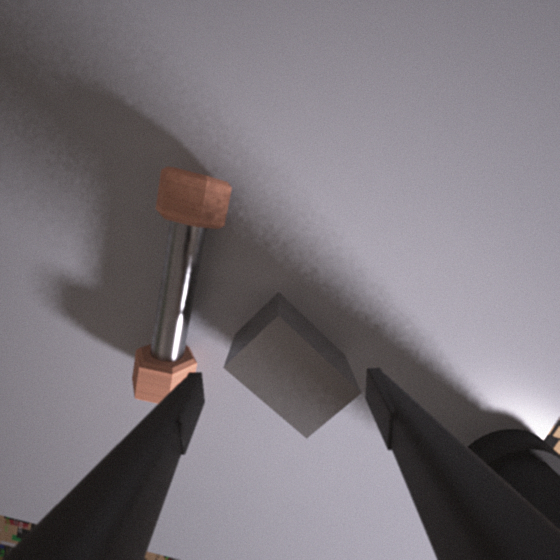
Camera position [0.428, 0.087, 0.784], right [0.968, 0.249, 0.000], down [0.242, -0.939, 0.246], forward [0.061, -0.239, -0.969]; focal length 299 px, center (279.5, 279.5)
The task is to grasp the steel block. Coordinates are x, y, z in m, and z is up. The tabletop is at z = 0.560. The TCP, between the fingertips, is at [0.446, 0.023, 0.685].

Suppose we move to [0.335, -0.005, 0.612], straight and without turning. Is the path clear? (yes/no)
yes

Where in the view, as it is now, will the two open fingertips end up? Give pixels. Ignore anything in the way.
[46, 316] and [145, 314]

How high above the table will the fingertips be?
0.052 m

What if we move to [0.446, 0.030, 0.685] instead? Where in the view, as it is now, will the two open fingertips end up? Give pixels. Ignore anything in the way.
[207, 371] and [372, 367]

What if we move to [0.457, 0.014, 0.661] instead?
[236, 378] and [368, 375]

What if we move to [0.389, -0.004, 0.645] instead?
[104, 362] and [222, 359]

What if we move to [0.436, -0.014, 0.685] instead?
[161, 459] and [312, 455]

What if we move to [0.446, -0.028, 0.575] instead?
[226, 358] and [305, 356]

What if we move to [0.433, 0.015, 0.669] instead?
[179, 375] and [320, 371]

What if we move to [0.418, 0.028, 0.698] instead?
[112, 379] and [300, 375]

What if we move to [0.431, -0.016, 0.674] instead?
[160, 439] and [298, 436]
